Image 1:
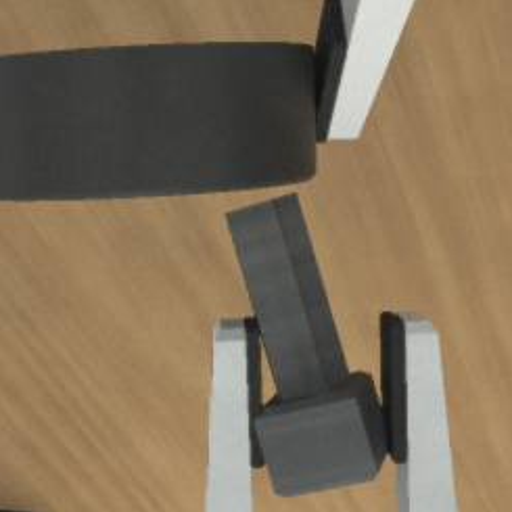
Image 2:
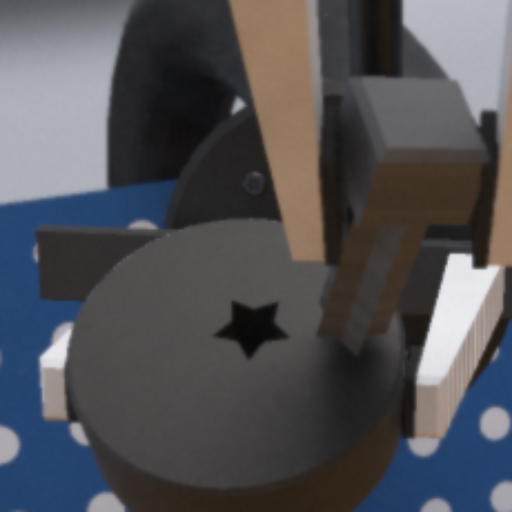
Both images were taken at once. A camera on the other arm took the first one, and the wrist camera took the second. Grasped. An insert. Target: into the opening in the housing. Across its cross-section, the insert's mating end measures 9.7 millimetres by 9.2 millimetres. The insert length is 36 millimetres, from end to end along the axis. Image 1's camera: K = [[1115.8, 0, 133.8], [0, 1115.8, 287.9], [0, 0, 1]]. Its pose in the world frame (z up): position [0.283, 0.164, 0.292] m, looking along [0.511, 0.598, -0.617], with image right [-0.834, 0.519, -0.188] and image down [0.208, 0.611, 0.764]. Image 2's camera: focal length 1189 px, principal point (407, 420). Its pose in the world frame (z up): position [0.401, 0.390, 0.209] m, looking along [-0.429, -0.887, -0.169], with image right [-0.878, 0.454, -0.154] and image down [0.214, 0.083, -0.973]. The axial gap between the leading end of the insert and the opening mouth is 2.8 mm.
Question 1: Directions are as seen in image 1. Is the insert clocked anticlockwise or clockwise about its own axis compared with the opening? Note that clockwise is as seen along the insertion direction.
Anticlockwise

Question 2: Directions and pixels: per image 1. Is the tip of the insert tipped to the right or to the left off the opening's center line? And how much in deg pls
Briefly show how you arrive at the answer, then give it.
Tip at (256, 203)
30 mm back along its center line: (324, 432)
If it were straight, that would be at (265, 436)
The difference has a component of 57.8 px to the right
At about 7.91 px/mm, that's 57.8 / 7.91 = 7.3 mm
Its tail end leans asin(7.3 / 30) = 14° that way, so its tip points to the left
Answer: Left, 14 degrees

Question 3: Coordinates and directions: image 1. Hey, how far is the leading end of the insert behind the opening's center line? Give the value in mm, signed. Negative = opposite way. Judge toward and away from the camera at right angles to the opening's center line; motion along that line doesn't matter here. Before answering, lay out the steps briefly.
Image 1: tip at (256, 203), opening at (152, 187)
Image 2: tip at (348, 325), opening at (252, 326)
Let g be the gap along the axis, d the offset away from image 1's camera, and s the offset to the right in image 1
s ≈ 12.9 mm
In image 1 it looks 2.7 mm out along the axis: 1.0 g - 0.06 d = 2.7
In image 2 it looks -1.7 mm out along the axis: 0.6 g - 0.78 d - 0.17 s = -1.7
Solving: g = 2.8 mm, d = 1.5 mm
Answer: 1.5

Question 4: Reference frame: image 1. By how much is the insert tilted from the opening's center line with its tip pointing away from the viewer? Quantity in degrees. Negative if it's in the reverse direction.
5

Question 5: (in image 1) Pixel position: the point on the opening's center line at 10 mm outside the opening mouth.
(156, 267)

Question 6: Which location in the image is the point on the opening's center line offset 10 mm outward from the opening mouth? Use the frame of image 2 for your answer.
(244, 279)

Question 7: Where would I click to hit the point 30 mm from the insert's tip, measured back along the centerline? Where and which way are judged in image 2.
(408, 152)

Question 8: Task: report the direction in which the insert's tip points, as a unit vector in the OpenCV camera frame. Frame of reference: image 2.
[-0.26, 0.57, 0.78]

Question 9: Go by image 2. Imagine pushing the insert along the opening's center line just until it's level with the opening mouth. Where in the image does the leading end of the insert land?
(348, 338)

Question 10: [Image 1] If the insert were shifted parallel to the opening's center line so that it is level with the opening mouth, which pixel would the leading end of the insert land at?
(256, 181)

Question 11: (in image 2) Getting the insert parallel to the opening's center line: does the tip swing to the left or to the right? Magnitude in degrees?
Right, 15 degrees

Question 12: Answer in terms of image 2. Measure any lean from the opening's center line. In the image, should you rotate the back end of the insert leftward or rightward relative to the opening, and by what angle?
Leftward, 15°
